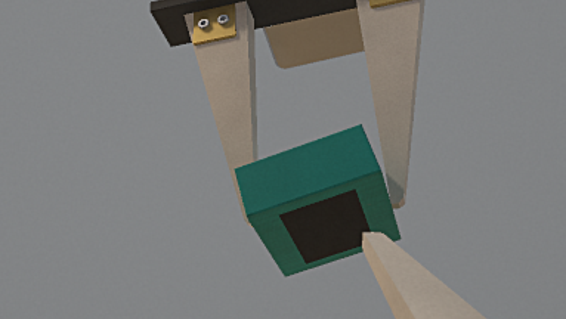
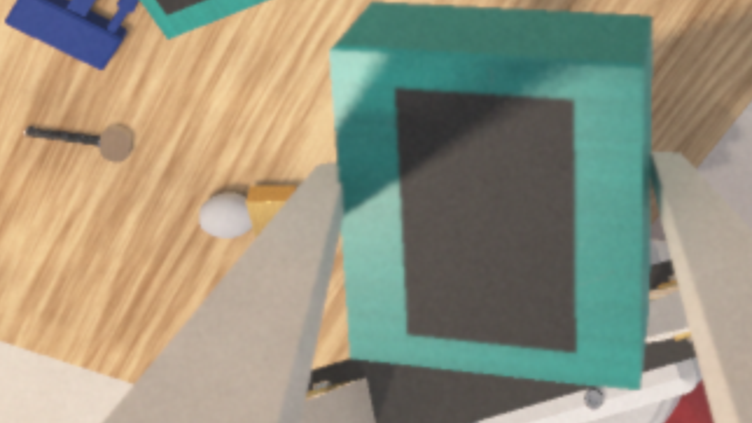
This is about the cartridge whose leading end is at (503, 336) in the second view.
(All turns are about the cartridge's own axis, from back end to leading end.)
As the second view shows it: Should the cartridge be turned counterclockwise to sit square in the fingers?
yes
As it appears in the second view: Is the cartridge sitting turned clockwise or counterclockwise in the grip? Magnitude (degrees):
clockwise, 12 deg
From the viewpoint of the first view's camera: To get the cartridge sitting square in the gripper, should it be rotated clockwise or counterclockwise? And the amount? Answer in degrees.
clockwise, 12 deg
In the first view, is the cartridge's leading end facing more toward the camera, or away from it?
toward
